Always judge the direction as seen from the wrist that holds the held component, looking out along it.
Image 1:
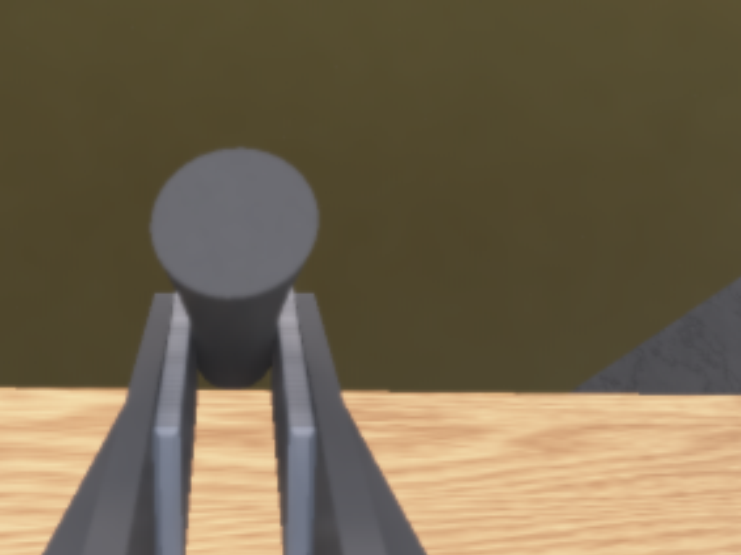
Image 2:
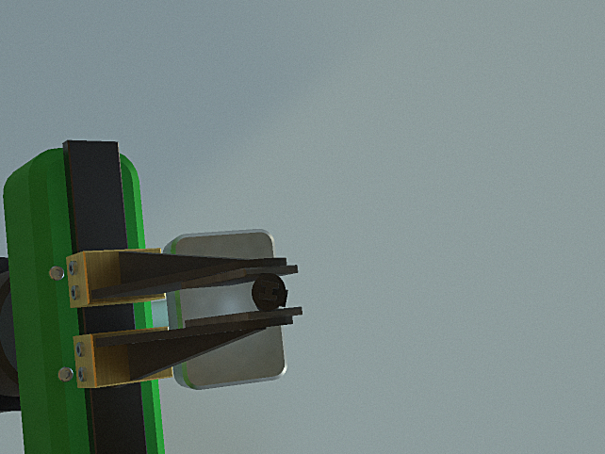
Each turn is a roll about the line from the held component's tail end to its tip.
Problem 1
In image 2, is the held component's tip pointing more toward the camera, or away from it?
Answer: toward
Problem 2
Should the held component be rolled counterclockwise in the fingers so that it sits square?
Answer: no
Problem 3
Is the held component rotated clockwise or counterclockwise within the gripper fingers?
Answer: counterclockwise
